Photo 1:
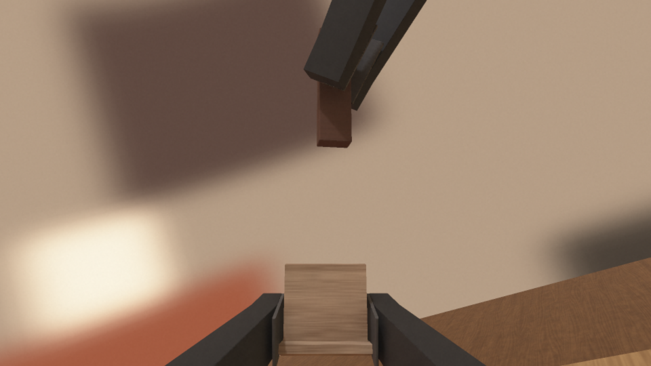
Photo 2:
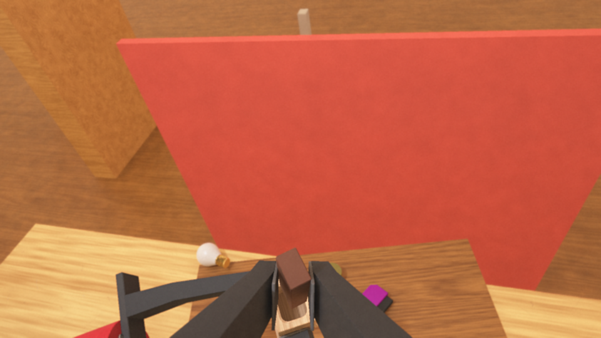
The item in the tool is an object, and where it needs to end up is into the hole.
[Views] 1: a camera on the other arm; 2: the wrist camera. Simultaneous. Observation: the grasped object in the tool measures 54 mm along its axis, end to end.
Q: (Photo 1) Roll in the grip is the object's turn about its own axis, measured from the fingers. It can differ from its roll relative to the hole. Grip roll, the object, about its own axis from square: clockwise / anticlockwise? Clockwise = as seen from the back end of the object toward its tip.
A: anticlockwise

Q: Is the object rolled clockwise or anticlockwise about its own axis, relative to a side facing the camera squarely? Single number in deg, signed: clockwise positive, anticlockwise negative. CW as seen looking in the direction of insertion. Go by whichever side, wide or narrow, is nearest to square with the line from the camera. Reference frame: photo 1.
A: -10

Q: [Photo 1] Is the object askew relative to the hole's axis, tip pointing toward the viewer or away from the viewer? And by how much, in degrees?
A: 0°

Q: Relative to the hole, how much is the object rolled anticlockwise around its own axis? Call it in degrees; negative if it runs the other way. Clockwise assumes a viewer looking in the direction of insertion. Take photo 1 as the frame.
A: 9

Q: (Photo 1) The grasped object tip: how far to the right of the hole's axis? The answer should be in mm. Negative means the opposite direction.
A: 3.7

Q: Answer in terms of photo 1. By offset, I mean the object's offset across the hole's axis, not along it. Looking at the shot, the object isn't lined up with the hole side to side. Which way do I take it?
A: Left
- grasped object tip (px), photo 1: [333, 144]
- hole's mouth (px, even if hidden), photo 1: [325, 264]
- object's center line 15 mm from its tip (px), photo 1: [333, 112]
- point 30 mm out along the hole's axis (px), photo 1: [325, 193]
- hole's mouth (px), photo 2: [290, 301]
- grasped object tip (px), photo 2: [293, 292]
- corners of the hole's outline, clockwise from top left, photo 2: [273, 287], [298, 279], [309, 314], [282, 323]
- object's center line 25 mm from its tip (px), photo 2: [293, 282]
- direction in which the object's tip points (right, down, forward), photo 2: [-0.02, 0.46, 0.89]
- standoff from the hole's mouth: 51.8 mm
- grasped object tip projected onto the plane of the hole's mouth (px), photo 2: [292, 306]
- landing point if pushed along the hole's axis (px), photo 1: [334, 264]
